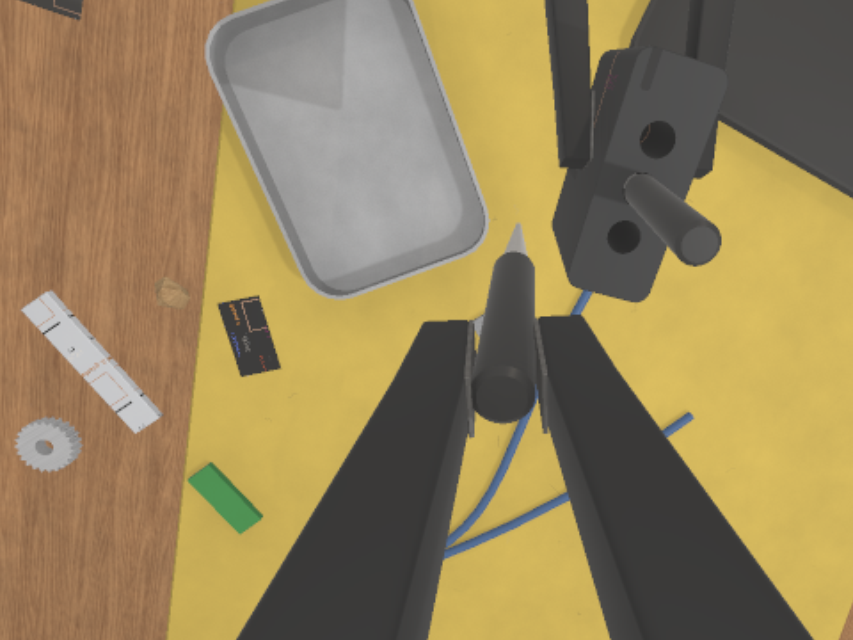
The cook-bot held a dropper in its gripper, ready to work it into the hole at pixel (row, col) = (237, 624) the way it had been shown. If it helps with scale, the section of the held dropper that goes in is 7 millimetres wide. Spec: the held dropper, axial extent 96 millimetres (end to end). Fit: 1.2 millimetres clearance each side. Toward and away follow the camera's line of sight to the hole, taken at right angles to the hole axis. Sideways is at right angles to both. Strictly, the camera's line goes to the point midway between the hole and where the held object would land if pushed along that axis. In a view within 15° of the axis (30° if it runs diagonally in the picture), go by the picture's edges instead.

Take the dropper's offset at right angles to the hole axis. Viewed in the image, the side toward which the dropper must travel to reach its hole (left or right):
Right

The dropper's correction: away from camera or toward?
Away from the camera.

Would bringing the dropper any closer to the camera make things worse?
Yes

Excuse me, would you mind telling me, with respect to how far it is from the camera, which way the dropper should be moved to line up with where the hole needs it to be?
Farther from the camera

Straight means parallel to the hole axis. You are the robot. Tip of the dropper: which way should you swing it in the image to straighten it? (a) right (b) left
b
